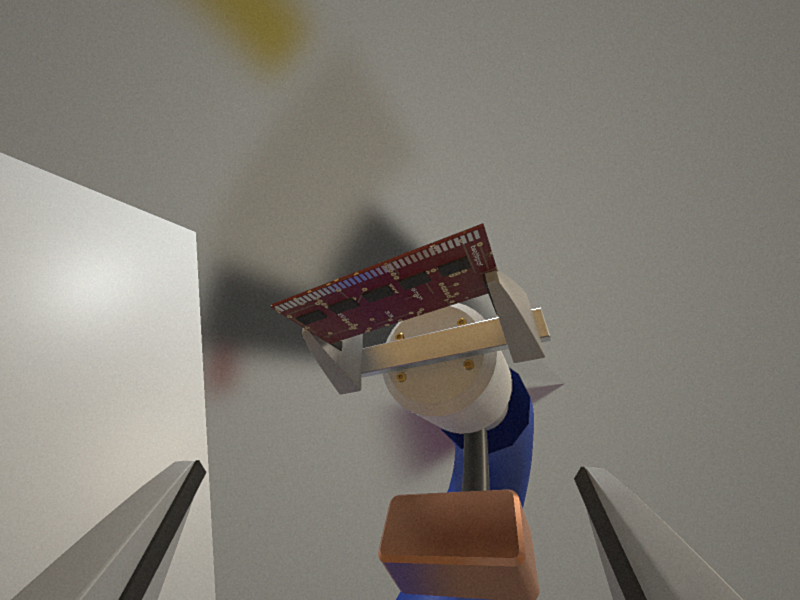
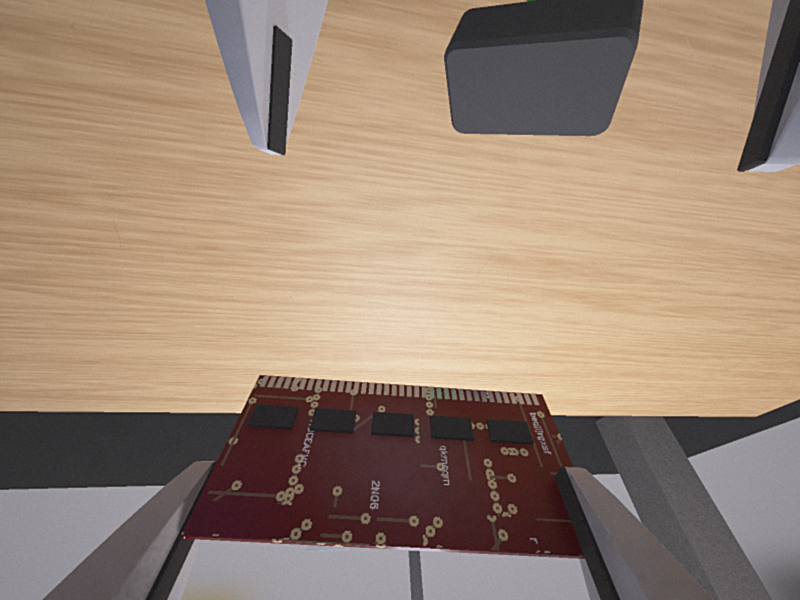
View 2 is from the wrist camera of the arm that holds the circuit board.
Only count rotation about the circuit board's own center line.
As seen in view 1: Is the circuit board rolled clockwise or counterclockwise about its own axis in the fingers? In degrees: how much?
counterclockwise, 4°
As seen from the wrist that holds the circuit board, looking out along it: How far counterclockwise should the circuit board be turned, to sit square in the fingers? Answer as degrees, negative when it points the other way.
4
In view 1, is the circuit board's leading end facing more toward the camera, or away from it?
toward
